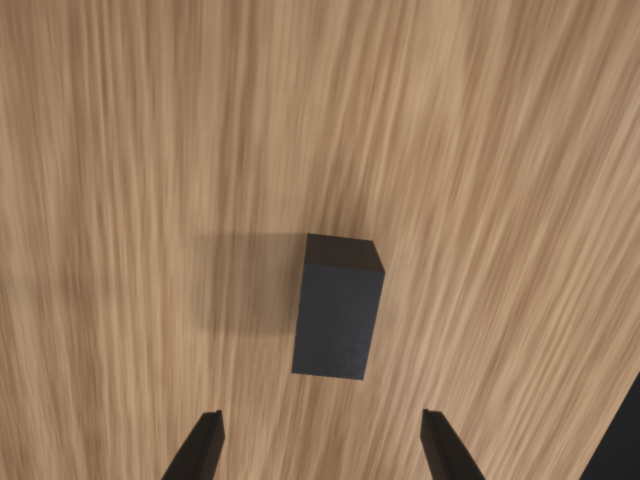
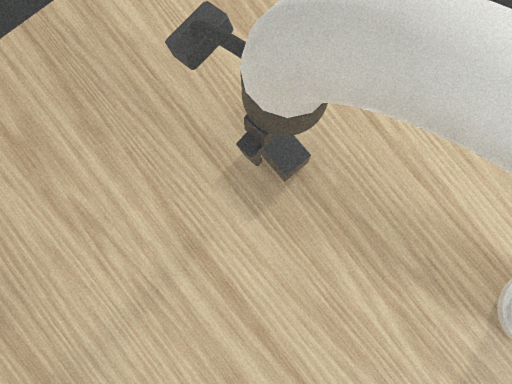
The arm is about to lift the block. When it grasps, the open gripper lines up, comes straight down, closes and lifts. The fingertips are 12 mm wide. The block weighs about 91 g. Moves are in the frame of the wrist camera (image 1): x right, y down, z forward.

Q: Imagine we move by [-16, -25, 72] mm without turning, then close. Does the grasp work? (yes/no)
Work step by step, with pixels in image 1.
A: Open fingertips: [230, 308] and [353, 307]
Their height above the table: 25 mm
Way in: a finger hits the block at [359, 314].
Answer: no
